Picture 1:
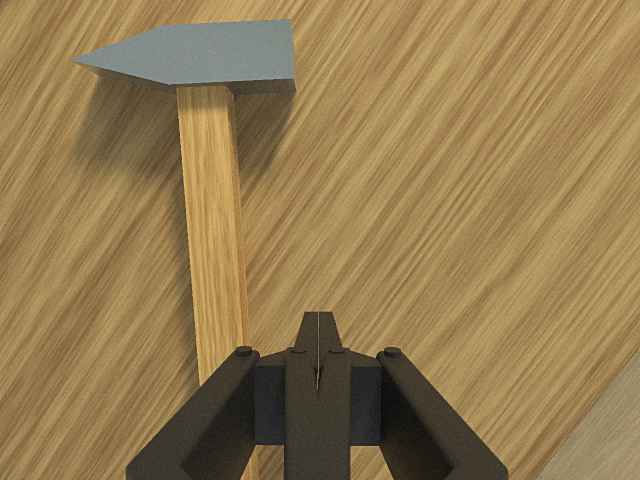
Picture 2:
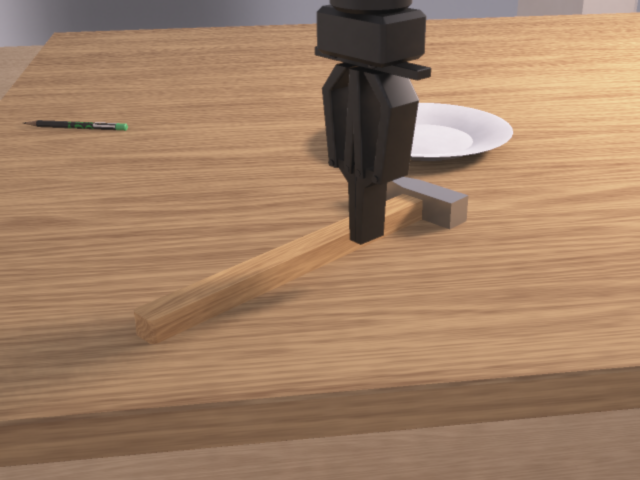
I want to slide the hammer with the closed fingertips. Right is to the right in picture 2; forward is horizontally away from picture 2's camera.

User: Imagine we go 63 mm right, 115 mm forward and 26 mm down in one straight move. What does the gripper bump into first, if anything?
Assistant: The hammer
